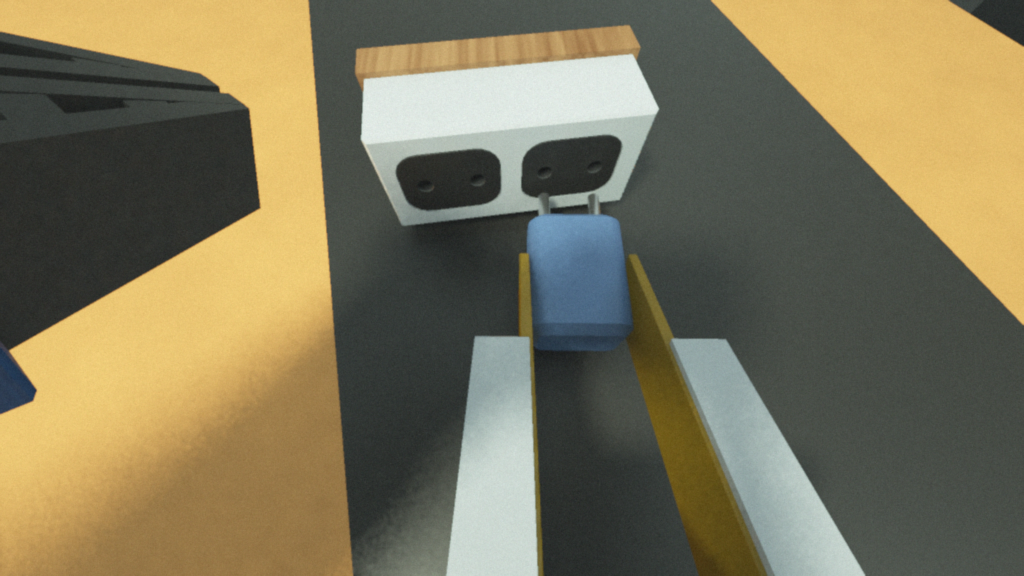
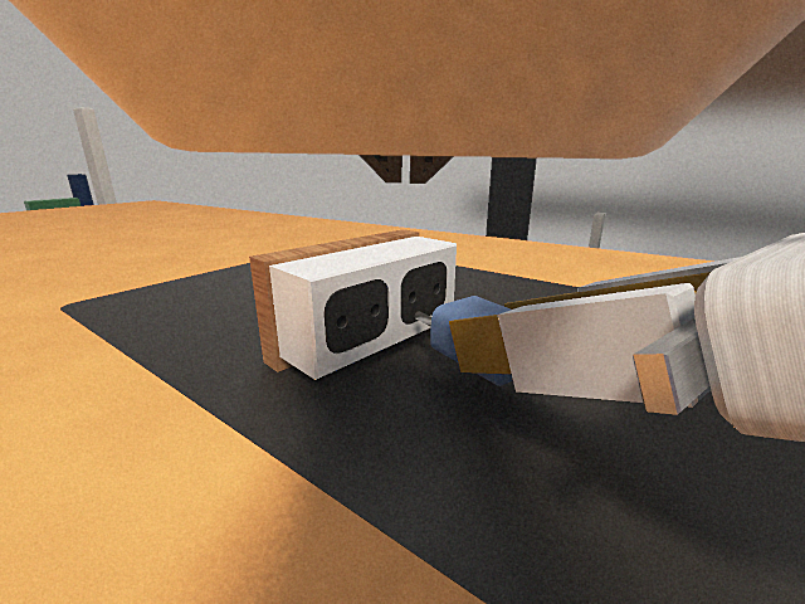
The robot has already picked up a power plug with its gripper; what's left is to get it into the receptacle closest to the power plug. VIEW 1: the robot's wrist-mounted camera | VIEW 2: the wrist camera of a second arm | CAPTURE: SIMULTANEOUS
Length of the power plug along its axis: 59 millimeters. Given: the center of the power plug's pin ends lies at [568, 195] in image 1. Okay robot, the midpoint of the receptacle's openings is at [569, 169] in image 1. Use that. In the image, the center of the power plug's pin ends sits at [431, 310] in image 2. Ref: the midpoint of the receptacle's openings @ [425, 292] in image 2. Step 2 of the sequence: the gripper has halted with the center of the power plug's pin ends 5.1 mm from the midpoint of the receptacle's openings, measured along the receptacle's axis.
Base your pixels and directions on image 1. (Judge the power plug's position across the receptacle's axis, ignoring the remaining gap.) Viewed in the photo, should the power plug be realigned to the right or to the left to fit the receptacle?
Right
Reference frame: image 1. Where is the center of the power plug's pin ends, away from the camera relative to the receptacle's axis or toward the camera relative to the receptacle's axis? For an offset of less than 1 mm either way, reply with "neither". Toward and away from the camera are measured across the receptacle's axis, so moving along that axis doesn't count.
Away
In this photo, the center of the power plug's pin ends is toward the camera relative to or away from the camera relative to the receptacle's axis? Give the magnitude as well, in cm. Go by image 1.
0.79 cm away
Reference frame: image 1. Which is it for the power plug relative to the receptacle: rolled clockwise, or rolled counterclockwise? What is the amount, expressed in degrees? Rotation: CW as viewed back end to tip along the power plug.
0 degrees
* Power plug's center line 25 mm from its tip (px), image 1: [572, 251]
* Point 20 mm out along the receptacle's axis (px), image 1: [582, 212]
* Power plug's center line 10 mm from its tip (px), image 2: [444, 317]
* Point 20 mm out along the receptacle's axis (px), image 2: [456, 302]
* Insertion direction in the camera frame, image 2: [-0.72, -0.24, 0.65]
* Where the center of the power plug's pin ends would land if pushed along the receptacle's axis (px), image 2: [424, 308]
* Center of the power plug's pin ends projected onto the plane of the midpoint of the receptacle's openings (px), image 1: [565, 185]
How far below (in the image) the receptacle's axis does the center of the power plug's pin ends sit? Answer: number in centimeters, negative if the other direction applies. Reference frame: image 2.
0.78
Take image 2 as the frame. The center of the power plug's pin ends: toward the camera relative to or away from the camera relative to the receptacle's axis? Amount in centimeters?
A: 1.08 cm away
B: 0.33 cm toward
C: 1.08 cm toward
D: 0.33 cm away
D
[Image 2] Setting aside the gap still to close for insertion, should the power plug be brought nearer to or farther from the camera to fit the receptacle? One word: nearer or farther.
nearer
